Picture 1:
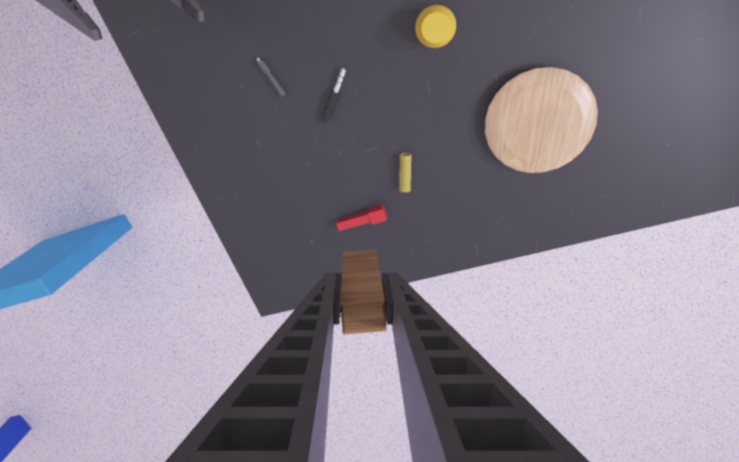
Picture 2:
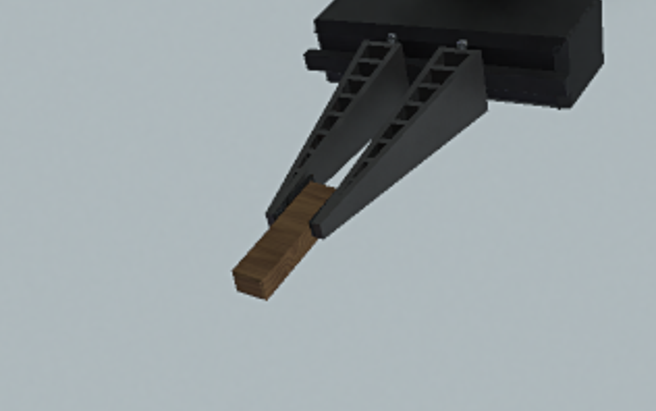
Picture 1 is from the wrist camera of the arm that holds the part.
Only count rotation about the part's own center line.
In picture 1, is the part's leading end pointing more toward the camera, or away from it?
away
